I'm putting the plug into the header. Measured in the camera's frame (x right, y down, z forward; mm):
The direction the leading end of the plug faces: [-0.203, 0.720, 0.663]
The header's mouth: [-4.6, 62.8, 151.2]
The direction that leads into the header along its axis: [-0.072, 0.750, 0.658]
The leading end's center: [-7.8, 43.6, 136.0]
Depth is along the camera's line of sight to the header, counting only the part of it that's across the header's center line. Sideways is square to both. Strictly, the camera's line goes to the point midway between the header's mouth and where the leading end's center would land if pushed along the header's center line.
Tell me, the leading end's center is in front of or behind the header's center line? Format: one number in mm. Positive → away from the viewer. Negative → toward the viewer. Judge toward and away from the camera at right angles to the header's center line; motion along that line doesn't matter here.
1.0
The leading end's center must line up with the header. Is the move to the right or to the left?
right
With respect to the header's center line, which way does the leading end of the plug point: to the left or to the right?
left
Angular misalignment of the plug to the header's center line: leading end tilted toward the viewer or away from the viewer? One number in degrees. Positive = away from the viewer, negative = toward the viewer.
1
